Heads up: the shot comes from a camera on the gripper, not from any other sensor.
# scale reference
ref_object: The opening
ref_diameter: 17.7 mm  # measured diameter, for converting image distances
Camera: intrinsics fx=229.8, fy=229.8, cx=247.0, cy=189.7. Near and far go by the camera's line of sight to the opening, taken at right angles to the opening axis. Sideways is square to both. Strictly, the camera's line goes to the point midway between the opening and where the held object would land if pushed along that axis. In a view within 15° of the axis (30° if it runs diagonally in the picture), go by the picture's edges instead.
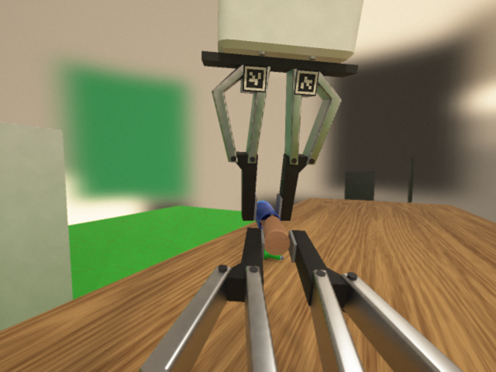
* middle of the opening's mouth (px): [269, 224]
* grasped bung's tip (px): [272, 223]
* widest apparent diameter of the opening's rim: 21 px
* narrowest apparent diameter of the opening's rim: 19 px
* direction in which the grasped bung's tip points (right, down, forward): [0.03, -0.26, 0.97]
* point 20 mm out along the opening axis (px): [275, 233]
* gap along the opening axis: 2.6 mm
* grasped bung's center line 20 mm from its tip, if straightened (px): [278, 233]
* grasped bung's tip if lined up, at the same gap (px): [270, 225]
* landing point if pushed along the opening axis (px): [272, 222]
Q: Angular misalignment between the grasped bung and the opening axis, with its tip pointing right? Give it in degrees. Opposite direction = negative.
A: 8
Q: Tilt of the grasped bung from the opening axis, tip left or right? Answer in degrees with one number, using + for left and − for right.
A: -8
